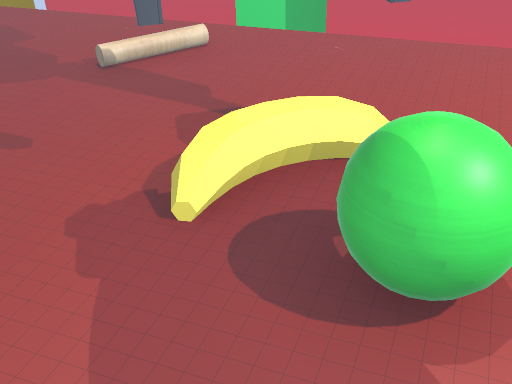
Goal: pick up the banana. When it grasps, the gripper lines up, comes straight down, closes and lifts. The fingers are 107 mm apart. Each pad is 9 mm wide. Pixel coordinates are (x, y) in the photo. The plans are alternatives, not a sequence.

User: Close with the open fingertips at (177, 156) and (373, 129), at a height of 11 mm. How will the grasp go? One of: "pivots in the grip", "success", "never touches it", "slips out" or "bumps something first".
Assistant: bumps something first

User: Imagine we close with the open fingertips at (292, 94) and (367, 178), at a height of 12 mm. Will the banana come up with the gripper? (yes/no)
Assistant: yes

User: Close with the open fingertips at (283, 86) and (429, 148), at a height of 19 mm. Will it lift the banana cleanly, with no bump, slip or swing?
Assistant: No

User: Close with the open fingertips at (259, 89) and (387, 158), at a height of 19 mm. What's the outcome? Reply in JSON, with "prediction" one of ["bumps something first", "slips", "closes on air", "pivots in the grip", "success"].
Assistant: {"prediction": "slips"}

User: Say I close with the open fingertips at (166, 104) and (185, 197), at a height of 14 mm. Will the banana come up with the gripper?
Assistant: No

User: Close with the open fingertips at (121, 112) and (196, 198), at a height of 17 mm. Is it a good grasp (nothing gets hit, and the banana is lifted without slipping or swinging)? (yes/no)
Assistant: no

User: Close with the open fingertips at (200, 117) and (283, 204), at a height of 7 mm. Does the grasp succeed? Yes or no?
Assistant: Yes
